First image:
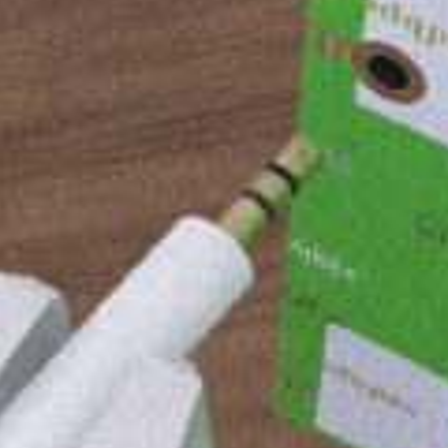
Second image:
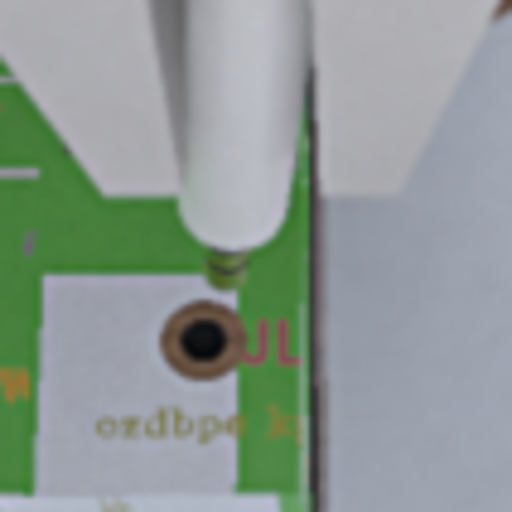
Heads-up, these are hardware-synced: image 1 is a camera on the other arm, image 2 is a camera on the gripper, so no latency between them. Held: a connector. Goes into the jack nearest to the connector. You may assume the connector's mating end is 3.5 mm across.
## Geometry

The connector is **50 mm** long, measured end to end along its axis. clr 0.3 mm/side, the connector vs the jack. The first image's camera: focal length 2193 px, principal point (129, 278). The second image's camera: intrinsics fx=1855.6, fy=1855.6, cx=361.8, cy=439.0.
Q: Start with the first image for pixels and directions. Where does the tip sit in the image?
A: (311, 147)
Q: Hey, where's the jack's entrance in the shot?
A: (388, 72)
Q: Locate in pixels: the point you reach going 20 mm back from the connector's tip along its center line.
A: (171, 300)
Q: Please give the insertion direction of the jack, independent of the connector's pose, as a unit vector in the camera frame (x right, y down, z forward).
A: [0.53, -0.72, 0.45]
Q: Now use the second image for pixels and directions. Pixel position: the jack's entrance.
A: (203, 340)
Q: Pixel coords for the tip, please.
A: (224, 275)
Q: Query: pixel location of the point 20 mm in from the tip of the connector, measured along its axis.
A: (236, 164)
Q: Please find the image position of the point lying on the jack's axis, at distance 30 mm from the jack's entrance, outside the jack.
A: (171, 177)
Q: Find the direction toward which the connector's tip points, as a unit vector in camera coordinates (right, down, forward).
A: [-0.11, 0.31, 0.94]
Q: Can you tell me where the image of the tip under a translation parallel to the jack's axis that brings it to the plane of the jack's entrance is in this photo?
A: (231, 320)
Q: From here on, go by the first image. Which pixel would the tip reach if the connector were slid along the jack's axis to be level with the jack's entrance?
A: (363, 74)
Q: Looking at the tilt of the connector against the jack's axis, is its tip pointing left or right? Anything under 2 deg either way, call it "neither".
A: right
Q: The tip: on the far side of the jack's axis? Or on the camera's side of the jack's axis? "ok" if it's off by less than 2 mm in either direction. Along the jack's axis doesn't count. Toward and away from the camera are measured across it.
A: far side
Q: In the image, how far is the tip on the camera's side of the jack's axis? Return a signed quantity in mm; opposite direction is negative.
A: -2
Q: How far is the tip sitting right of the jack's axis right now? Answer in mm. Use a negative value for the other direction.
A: -2
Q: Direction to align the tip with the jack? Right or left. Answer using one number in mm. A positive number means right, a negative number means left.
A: 2
